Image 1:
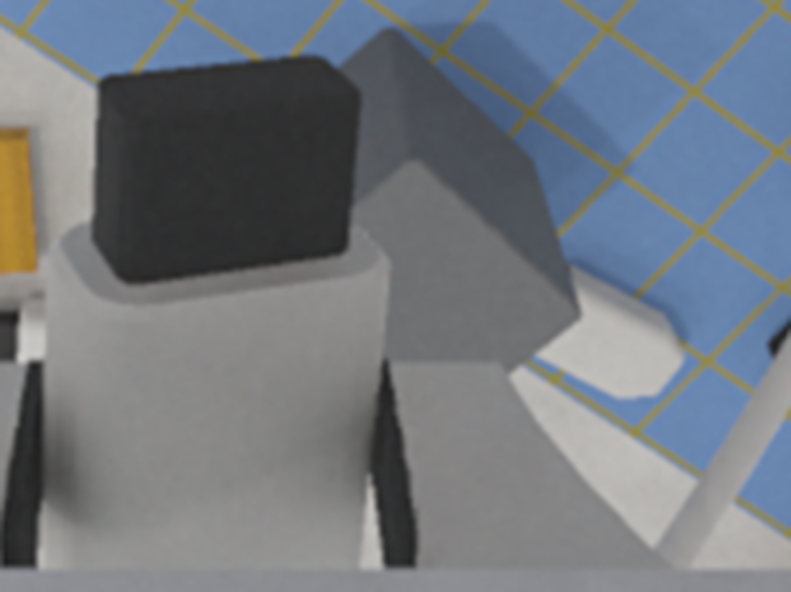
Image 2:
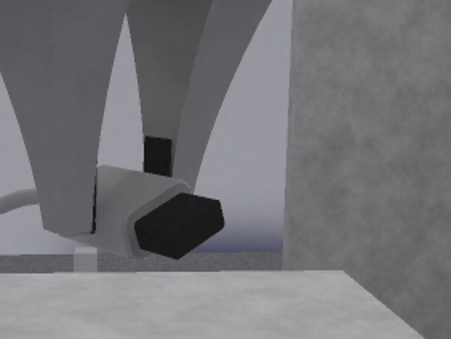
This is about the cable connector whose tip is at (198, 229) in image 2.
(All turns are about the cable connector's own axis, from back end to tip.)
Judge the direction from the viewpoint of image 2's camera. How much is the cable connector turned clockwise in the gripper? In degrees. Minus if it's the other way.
-21

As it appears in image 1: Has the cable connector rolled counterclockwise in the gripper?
Yes

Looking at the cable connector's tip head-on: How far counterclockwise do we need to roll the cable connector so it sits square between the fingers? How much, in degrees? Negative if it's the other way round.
-21

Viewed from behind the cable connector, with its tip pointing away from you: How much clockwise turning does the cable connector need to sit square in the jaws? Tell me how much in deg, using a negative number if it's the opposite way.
-21
